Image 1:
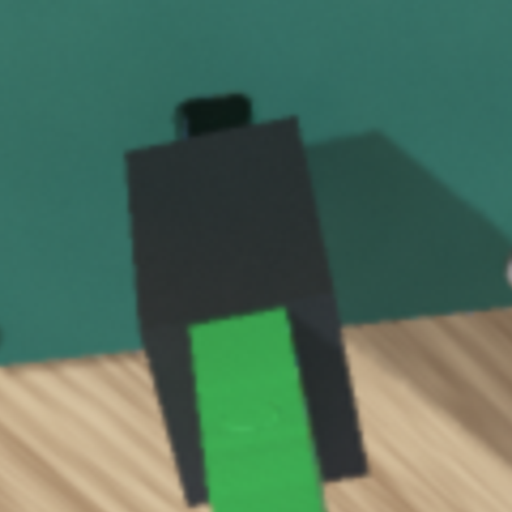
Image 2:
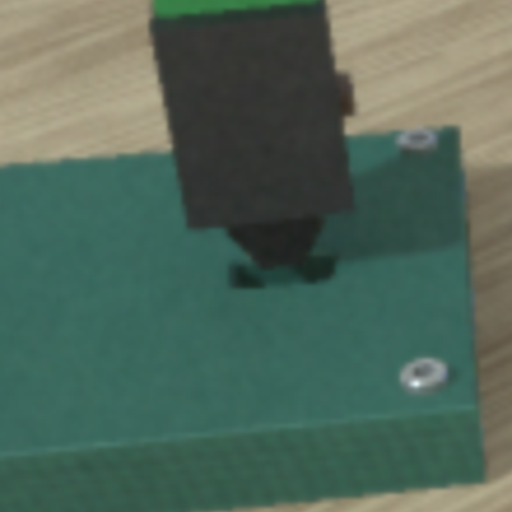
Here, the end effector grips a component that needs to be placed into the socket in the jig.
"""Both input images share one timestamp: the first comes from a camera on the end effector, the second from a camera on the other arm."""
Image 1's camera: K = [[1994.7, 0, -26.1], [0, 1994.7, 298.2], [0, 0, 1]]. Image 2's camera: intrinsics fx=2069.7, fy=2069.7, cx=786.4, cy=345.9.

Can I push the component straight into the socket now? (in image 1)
No. Twist the component 4° clockwise, as seen from its tail end. Then slide it straight in.

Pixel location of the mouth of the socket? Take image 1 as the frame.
(221, 155)

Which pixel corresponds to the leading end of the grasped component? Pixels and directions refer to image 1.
(221, 161)

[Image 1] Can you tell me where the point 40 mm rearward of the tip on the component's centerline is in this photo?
(265, 459)

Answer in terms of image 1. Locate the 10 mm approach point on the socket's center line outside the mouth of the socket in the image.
(228, 219)

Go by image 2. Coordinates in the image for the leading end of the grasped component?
(282, 262)

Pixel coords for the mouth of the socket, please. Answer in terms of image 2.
(284, 268)

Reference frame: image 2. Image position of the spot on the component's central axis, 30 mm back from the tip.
(243, 28)

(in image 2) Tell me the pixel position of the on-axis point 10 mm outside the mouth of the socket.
(271, 195)

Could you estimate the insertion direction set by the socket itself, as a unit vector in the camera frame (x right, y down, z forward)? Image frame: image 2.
[0.01, 0.82, 0.57]

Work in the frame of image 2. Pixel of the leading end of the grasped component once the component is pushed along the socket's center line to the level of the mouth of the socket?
(283, 269)

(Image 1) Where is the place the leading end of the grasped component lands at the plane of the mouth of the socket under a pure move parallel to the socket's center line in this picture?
(220, 155)
